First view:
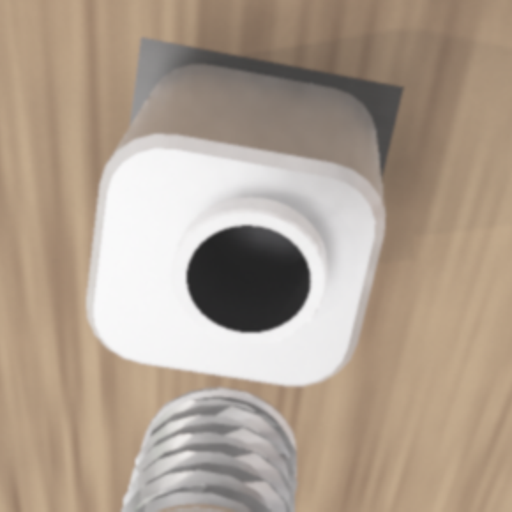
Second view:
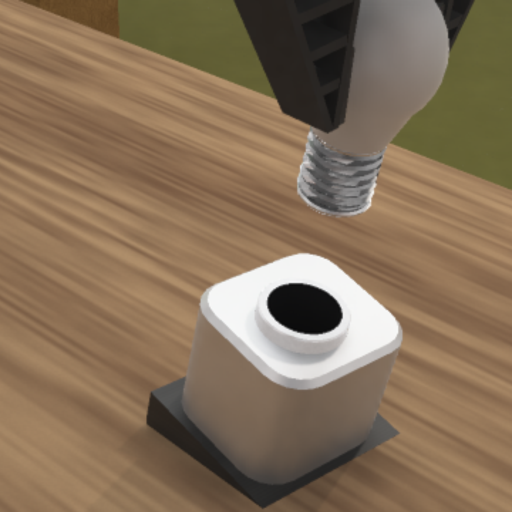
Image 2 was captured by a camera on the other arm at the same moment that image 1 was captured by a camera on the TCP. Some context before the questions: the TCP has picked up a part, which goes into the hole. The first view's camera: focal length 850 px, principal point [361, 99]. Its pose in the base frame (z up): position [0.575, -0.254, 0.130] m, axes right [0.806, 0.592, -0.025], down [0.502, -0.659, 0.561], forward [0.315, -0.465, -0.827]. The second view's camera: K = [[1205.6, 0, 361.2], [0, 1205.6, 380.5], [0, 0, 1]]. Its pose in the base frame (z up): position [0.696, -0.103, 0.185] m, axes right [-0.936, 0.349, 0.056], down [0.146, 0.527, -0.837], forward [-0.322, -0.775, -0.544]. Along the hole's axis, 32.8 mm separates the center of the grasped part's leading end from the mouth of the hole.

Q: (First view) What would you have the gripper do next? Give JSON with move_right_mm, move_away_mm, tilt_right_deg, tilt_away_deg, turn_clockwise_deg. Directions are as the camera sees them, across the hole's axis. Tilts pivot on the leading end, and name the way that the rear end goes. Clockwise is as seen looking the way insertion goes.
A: {"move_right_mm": -0.3, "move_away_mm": -0.4, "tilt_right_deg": 0, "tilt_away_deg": 0, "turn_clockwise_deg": 0}
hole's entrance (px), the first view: [248, 280]
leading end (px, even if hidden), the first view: [221, 446]
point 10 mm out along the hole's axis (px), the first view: [241, 320]
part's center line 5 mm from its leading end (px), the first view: [215, 480]
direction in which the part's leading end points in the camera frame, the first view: [-0.03, -0.34, 0.94]
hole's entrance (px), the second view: [304, 308]
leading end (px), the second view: [332, 195]
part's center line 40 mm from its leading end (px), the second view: [376, 31]
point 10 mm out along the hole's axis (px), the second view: [313, 276]
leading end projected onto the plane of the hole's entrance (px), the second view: [302, 307]
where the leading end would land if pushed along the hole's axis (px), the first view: [250, 283]
